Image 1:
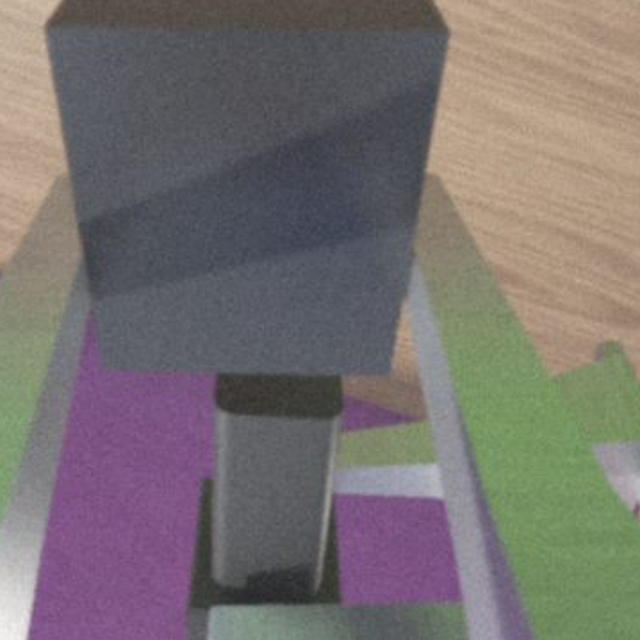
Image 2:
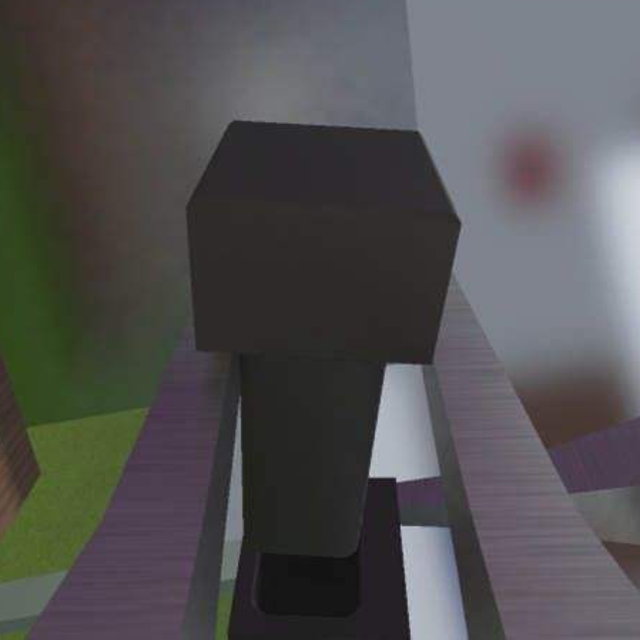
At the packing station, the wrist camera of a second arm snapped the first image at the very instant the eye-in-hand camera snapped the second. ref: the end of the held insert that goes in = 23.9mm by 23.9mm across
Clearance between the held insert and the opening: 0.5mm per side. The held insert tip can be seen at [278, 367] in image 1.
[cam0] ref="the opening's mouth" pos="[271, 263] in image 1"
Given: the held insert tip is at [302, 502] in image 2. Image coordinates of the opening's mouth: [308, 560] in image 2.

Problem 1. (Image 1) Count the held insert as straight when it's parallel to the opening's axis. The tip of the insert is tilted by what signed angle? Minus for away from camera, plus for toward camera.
-5°
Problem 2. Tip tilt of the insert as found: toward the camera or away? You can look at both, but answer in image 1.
As found, the tip is tilted 5° away from the camera.
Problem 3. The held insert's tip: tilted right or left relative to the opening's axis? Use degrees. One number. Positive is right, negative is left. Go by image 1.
1
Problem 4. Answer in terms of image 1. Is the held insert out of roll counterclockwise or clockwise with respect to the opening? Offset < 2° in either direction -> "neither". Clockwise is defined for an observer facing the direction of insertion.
neither
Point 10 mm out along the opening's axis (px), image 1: [270, 305]
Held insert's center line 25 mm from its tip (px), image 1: [272, 454]
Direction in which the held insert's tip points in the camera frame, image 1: [0.03, -0.88, -0.48]
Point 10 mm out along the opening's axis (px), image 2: [306, 537]
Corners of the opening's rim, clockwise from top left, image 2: [264, 513], [357, 515], [360, 616], [251, 613]
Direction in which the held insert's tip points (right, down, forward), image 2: [-0.05, 0.86, 0.51]
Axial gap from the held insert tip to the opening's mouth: 27 mm
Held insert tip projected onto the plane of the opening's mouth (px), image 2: [307, 569]
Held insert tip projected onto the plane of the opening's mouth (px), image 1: [283, 263]
